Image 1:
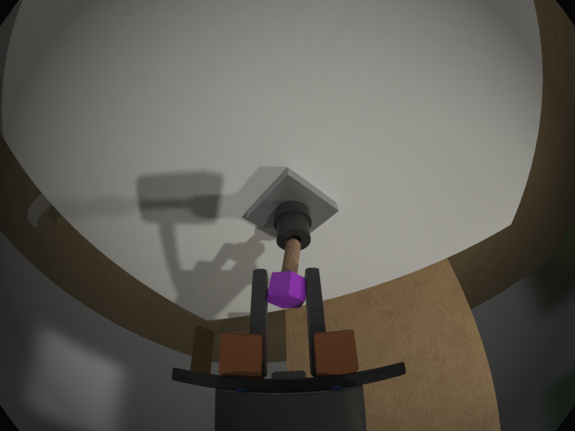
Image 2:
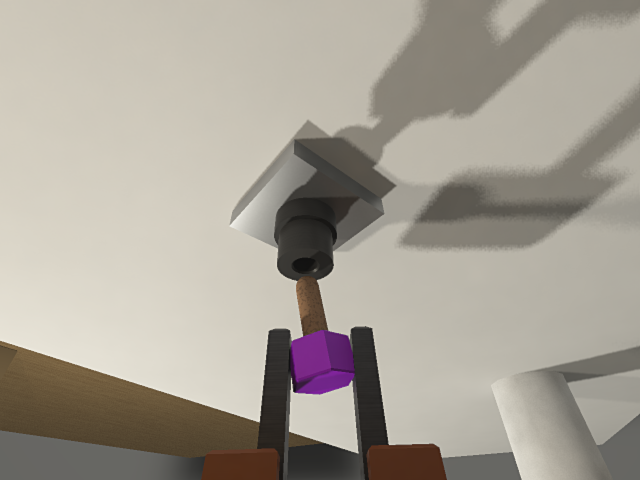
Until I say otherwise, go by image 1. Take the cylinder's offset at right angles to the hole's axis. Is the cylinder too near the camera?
Yes

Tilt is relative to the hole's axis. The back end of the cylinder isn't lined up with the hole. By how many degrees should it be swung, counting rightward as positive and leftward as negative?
+9°

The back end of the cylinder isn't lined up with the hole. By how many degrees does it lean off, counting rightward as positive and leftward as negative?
-9°
